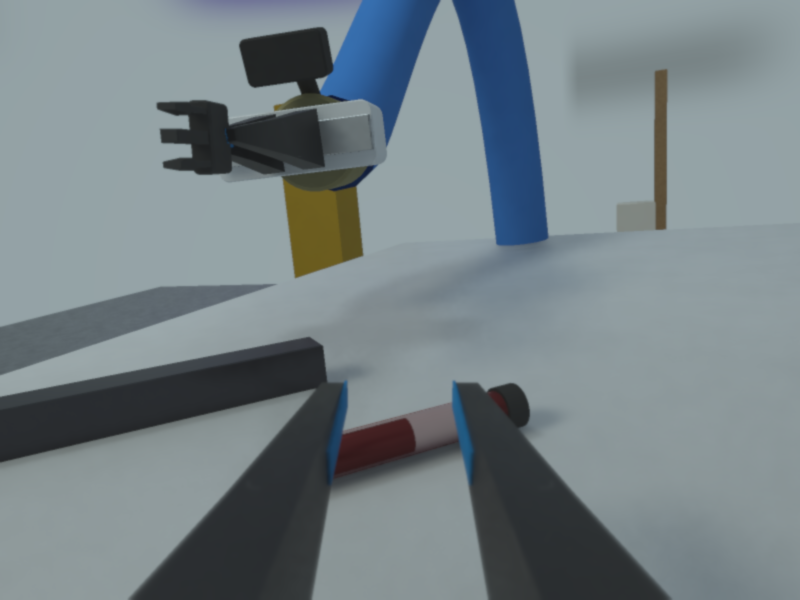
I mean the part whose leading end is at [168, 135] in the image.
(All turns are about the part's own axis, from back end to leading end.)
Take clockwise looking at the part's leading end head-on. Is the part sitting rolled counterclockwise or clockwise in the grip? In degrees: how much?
clockwise, 6.3°
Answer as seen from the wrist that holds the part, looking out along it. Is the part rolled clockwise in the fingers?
no
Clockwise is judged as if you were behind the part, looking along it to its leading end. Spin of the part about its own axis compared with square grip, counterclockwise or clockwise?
counterclockwise
